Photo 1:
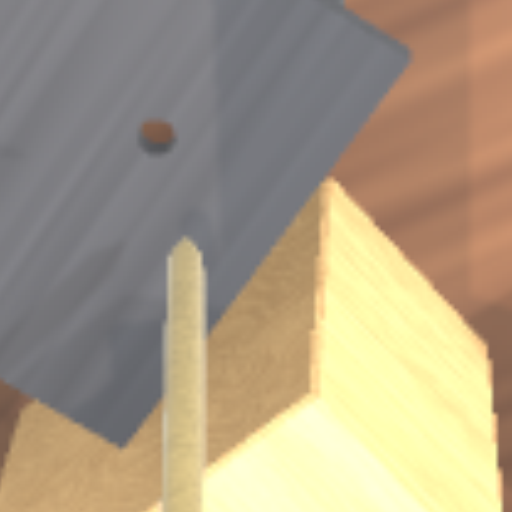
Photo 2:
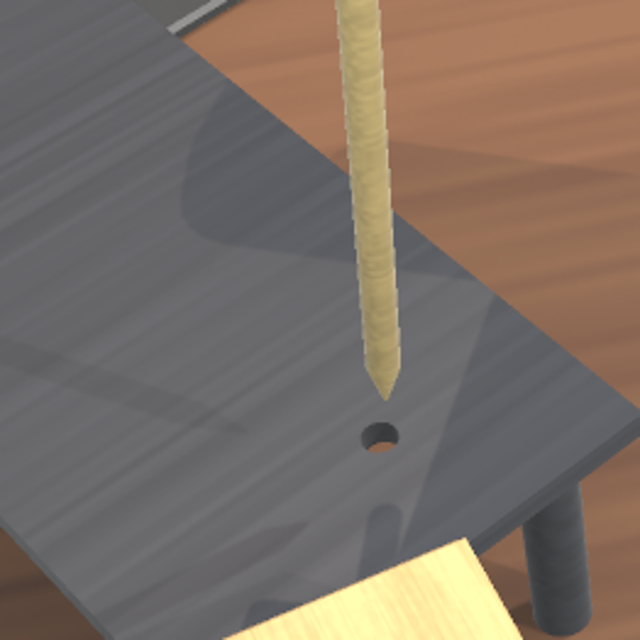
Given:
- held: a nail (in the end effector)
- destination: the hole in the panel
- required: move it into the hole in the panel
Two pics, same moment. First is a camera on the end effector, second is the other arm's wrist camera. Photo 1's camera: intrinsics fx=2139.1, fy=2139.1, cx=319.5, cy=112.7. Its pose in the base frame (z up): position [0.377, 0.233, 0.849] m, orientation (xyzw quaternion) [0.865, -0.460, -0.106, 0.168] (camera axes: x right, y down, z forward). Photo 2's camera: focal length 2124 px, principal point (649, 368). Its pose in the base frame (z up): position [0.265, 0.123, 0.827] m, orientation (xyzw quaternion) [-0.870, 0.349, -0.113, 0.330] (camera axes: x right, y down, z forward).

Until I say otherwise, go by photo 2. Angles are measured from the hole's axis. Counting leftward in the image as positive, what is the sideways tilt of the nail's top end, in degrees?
-4°
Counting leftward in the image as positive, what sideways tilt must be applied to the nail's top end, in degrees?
4°
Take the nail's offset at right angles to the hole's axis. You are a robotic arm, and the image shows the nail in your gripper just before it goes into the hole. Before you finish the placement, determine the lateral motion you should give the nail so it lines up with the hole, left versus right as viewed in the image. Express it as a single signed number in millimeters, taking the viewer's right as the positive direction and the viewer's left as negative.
-1 mm
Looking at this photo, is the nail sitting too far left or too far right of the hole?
It's sitting too far right.
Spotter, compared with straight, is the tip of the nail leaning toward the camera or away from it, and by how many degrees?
Away from the camera, 2°
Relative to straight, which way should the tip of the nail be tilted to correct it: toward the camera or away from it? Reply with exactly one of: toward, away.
toward
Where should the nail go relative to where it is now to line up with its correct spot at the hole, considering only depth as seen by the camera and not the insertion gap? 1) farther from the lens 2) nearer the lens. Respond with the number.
1
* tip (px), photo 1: (185, 238)
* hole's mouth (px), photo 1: (156, 137)
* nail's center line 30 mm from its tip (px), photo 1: (183, 465)
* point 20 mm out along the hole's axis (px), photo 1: (125, 260)
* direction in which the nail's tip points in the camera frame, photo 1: [-0.05, -0.38, 0.92]
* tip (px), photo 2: (385, 398)
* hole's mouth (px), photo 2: (379, 437)
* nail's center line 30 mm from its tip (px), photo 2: (362, 75)
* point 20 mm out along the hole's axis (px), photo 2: (341, 250)
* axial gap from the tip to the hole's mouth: 0.009 m
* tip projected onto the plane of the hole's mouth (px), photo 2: (402, 481)
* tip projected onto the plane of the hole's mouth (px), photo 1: (196, 182)
